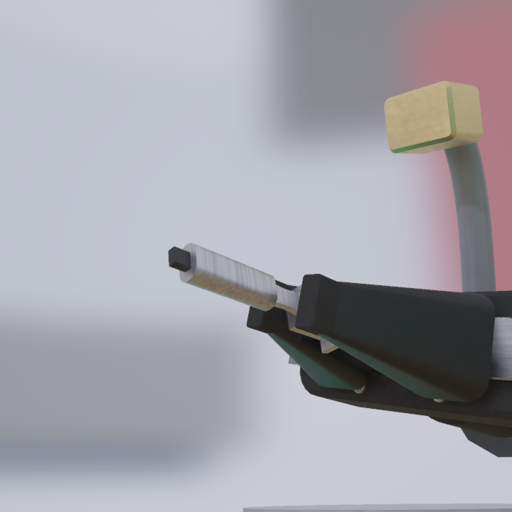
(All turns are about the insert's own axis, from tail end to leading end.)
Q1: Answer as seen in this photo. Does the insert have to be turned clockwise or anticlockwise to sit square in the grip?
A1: Clockwise
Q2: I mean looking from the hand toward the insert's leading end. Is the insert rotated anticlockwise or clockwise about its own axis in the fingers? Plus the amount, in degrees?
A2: Clockwise, 25°
